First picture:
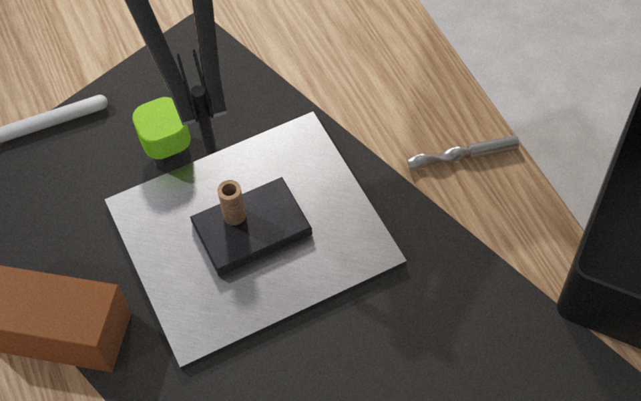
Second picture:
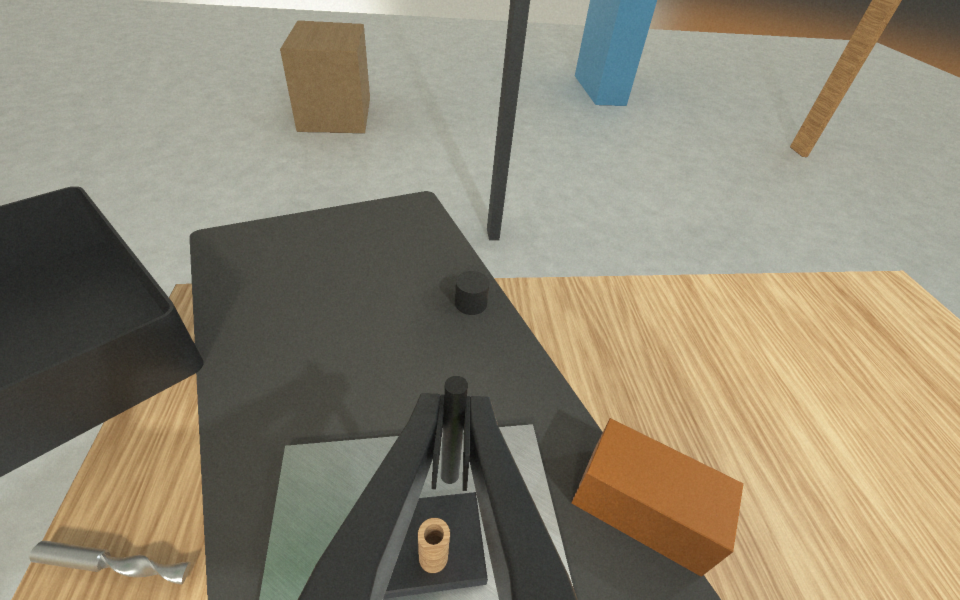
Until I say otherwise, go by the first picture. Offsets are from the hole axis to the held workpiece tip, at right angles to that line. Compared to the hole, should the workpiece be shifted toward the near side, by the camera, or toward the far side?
Toward the far side, 4.6 mm.

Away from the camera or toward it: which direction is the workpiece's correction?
Away from the camera.

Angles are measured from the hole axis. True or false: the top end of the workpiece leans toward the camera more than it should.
True

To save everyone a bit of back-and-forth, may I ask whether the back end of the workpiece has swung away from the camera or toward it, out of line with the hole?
Toward

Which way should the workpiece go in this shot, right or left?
It should go right.
